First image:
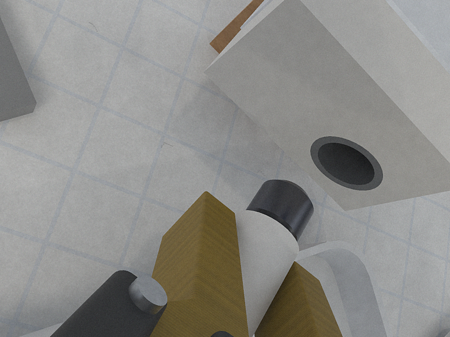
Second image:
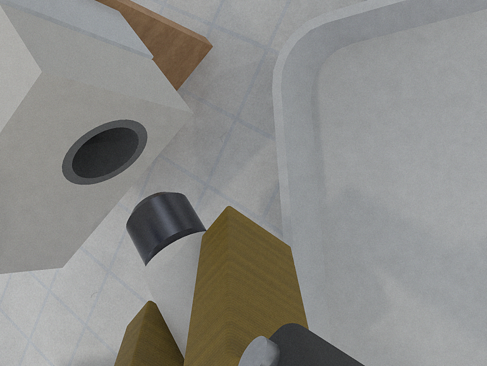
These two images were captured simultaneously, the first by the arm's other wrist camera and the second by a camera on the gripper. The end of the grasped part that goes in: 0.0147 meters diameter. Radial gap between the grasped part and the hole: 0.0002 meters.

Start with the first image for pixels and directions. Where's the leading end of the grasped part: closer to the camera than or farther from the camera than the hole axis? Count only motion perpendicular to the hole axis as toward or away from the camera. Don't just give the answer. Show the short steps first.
The first image: tip at (290, 194), hole at (345, 164)
The second image: tip at (153, 207), hole at (106, 153)
Let g be the gap along the axis, d the offset away from the first image's camera, and s the offset to the right in the first image
s ≈ -7.7 mm
In the first image it looks 13.4 mm out along the axis: 0.82 g + 0.57 d + 0.02 s = 13.4
In the second image it looks 2.3 mm across the axis (right is positive): 0.85 d + 0.52 s = 2.3
Solving: g = 11.4 mm, d = 7.4 mm
So: Farther
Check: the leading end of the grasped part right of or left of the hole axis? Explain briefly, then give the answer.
Tip at (290, 194), hole at (345, 164)
Gap along the axis ≈ 11.4 mm
Pushed straight in, it lands at (310, 162)
Its miss has a component of 30.3 px left
Scale that way ≈ 3.93 px/mm
Offset = 30.3 / 3.93 = 7.7 mm
So: Left
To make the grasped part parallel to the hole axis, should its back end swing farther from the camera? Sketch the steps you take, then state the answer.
If it were straight, the grasped part would be seen about 61° from end-on
It's seen about 57° from end-on
Its back end leans 61 - 57 = 4° closer to the camera, so its tip points farther from the camera
So: Yes
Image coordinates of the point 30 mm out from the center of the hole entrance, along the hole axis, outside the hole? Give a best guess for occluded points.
(288, 260)
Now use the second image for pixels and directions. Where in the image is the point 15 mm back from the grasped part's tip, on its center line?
(184, 262)
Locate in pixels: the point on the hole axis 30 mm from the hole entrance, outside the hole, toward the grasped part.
(179, 267)
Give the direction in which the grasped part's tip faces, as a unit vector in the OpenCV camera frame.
[-0.50, -0.74, 0.45]
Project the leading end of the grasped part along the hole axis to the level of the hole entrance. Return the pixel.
(128, 169)
